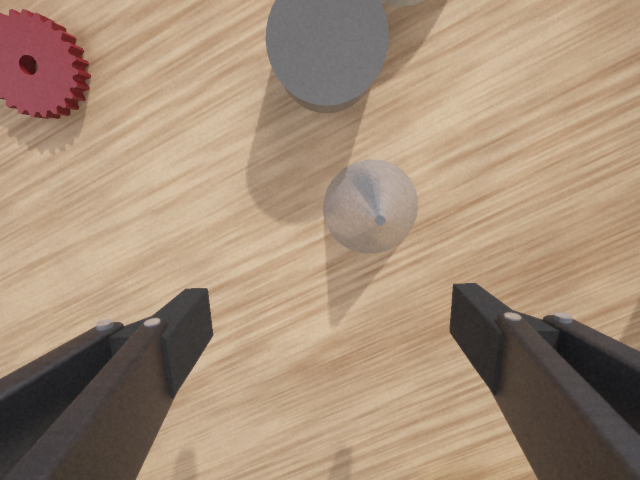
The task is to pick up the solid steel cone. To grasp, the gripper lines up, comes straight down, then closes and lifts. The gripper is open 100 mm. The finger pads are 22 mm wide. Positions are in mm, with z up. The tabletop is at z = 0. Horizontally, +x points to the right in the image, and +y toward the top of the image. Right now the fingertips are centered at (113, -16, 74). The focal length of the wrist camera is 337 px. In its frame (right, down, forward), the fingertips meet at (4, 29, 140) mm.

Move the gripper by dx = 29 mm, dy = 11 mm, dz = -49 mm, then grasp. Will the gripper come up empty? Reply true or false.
true

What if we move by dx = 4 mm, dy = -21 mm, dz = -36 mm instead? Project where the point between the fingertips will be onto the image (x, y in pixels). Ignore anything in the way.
(336, 316)

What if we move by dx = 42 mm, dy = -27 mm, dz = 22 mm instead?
(442, 405)

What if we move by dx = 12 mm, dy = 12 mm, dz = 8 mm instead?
(361, 290)

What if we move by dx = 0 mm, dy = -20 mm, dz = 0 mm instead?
(329, 353)

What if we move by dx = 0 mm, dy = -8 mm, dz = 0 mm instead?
(329, 327)

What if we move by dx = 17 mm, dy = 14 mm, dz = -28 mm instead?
(365, 257)

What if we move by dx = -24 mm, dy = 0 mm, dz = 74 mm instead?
(214, 473)

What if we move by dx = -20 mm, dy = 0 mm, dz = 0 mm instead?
(282, 310)
